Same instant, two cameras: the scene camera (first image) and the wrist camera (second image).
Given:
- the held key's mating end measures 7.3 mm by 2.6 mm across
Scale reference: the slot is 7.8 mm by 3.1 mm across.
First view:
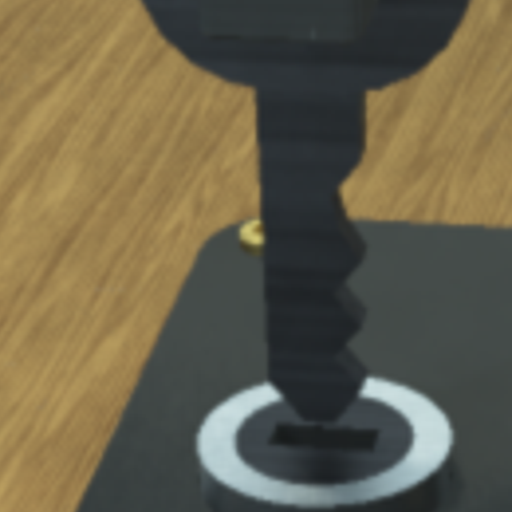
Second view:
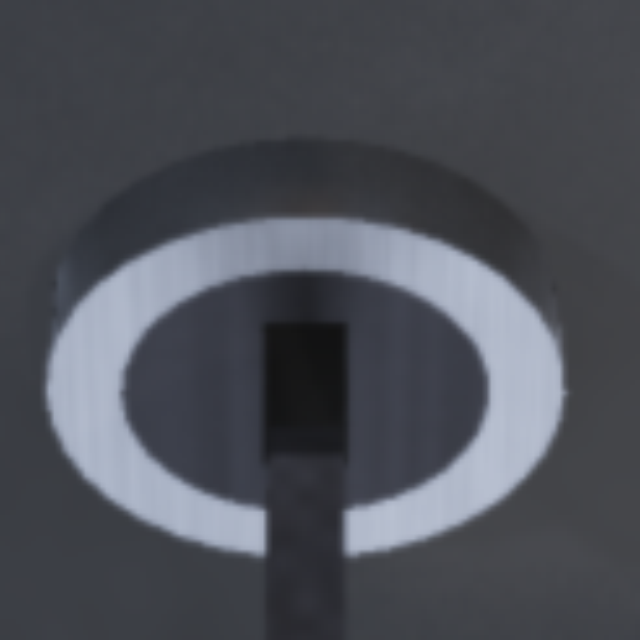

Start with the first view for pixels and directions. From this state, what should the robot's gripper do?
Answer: It's lined up and straight, so slide it straight in.
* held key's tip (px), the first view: [323, 413]
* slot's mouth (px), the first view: [324, 438]
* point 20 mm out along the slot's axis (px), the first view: [314, 194]
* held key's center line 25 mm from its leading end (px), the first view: [310, 102]
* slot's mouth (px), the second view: [305, 394]
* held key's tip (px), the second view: [305, 445]
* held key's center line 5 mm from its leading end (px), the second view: [305, 576]
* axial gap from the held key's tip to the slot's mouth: 2.1 mm
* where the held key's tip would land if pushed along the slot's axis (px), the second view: [305, 394]
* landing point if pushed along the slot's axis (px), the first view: [324, 437]
